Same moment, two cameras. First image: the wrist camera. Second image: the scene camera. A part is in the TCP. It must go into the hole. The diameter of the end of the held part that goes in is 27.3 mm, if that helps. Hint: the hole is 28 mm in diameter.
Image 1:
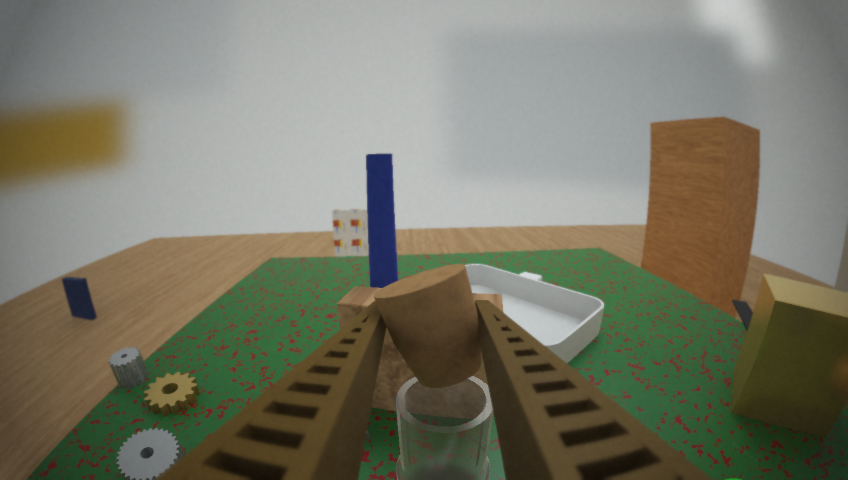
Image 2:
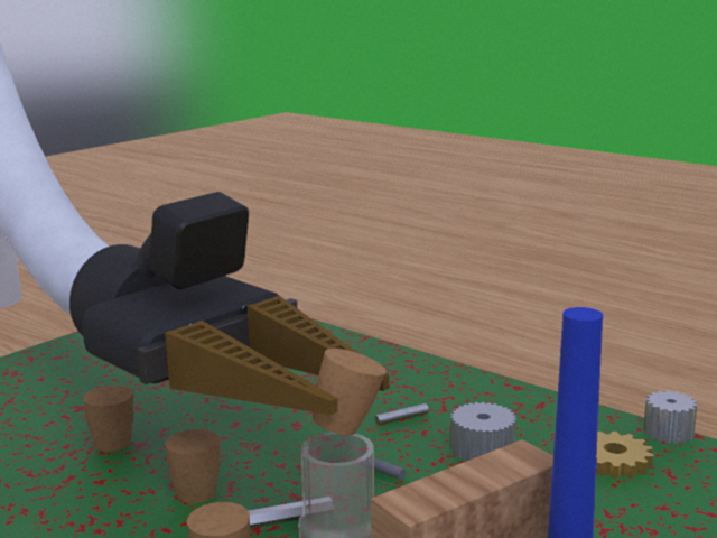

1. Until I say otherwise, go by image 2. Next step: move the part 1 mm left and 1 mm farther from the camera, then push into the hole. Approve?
Not yet. That move goes the wrong way. Tilt the part's tail end 19.1° left and 5.5° closer to the camera, pivoting on its lower end. Shift the part 1 mm right and 1 mm farther from the camera. Then slide it straight in.
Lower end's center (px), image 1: [449, 370]
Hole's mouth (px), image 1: [445, 398]
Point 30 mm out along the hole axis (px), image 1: [446, 322]
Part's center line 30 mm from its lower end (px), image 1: [420, 284]
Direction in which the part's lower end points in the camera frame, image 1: [0.31, 0.95, 0.05]
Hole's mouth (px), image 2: [337, 448]
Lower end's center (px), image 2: [334, 424]
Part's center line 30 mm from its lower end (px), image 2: [354, 364]
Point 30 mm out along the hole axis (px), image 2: [336, 388]
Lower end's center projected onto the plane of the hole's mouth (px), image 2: [334, 448]
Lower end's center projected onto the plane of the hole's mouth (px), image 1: [449, 398]
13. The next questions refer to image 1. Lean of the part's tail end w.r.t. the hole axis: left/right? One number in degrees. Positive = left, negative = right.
18.0
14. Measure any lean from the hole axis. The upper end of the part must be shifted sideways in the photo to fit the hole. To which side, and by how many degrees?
Right, 18.0°
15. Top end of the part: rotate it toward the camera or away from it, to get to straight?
Toward
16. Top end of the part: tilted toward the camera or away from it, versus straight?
Away
